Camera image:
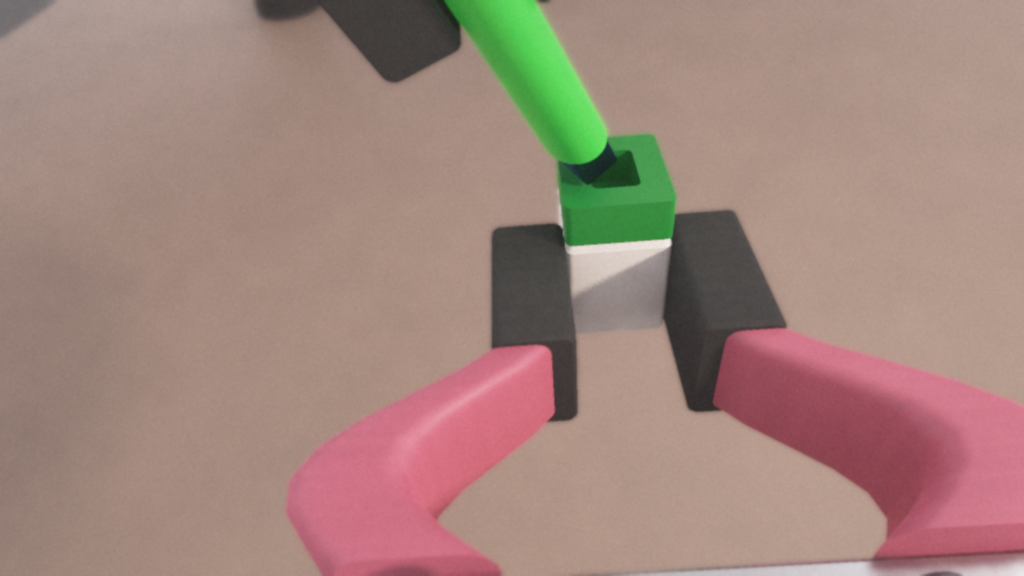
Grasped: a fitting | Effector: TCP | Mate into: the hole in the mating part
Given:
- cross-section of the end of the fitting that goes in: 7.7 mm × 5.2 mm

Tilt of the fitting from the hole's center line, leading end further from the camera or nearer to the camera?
further

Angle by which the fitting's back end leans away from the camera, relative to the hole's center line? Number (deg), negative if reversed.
-16

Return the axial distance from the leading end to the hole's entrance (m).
0.002 m

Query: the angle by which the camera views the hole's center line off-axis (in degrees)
57 degrees

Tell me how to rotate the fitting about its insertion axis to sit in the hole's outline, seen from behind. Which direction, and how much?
Clockwise, 25 degrees

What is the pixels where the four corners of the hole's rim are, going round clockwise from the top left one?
[585, 152], [631, 149], [641, 185], [592, 189]

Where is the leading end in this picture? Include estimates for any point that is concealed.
[587, 159]

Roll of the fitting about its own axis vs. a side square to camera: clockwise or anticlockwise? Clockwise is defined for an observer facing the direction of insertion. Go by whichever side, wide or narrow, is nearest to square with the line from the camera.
anticlockwise

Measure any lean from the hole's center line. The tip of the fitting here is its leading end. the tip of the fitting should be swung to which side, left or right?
left

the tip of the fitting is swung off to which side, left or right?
right

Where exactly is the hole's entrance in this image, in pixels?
[612, 168]

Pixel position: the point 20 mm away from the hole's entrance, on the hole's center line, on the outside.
[616, 16]
